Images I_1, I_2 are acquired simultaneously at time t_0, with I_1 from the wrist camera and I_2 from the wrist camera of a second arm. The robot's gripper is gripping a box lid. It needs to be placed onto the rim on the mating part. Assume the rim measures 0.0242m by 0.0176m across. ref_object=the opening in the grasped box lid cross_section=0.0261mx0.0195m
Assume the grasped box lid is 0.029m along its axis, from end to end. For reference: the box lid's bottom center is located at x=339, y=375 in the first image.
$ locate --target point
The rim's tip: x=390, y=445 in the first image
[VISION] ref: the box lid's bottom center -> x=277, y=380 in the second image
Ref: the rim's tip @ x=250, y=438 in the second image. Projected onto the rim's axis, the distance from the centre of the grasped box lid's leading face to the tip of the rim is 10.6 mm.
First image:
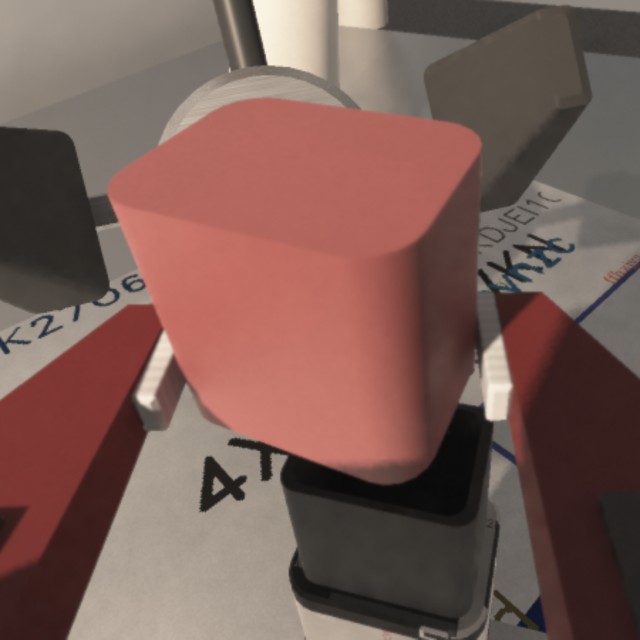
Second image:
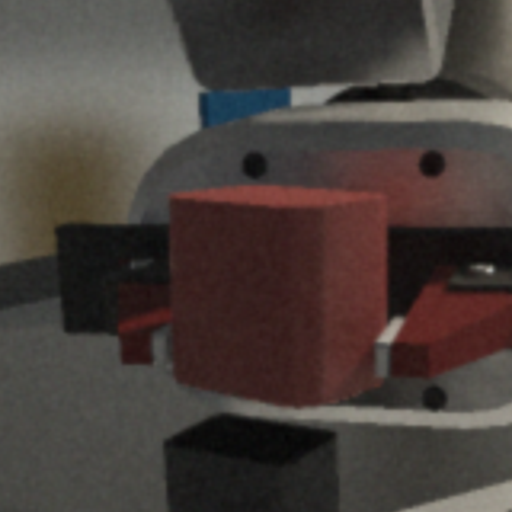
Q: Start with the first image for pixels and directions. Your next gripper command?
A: Swing the box lid's tail end 2.6° further from the camera, pivoting on its bottom. Roll it 8.7° anticlockwise, as seen from its tail end. Shift the box lid 5.4 mm to the right and 2.9 mm nearer to the camera. Then guide it straight on.

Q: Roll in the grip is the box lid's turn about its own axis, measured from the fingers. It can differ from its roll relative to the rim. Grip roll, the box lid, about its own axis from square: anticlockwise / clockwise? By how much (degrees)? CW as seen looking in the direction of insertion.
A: 24.0° clockwise

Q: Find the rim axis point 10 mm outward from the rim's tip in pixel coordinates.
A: x=386, y=391

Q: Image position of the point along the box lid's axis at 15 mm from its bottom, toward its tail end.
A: x=321, y=278

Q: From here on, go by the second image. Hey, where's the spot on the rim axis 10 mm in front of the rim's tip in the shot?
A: x=247, y=378

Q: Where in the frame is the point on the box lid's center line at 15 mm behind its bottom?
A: x=277, y=285

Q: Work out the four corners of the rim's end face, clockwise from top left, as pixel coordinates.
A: x=156, y=444, x=219, y=411, x=343, y=432, x=286, y=469

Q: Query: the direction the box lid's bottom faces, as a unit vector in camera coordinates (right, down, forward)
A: [0.01, 0.98, 0.18]

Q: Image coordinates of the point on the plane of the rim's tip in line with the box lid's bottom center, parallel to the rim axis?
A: x=280, y=445

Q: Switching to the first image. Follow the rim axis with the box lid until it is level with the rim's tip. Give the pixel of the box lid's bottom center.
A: x=347, y=433
